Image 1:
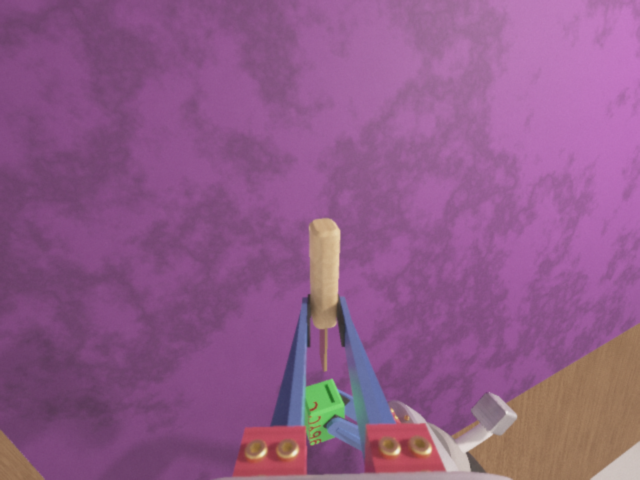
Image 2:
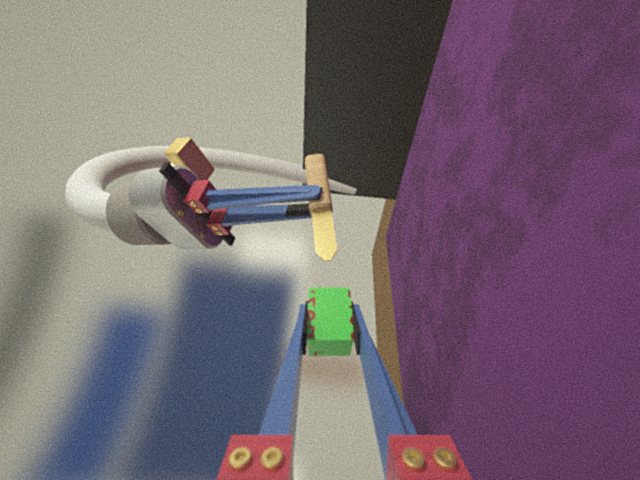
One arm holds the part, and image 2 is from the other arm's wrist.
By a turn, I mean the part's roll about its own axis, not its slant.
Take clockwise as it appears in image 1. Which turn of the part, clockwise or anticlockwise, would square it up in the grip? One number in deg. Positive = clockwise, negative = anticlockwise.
12
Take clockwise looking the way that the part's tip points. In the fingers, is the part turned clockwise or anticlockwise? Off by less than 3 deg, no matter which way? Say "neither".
anticlockwise
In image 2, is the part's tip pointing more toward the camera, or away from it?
toward
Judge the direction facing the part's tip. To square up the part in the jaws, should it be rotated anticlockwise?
yes
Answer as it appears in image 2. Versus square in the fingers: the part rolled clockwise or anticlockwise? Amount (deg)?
clockwise, 12 deg
